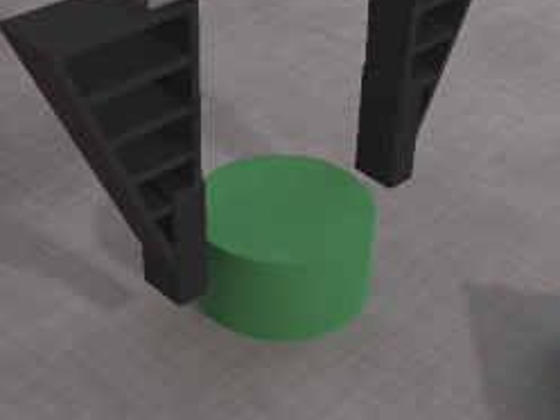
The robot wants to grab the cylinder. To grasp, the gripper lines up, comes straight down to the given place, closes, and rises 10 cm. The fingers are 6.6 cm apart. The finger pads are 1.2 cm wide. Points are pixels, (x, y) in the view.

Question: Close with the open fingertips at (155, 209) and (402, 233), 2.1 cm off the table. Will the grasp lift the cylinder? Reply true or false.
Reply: true
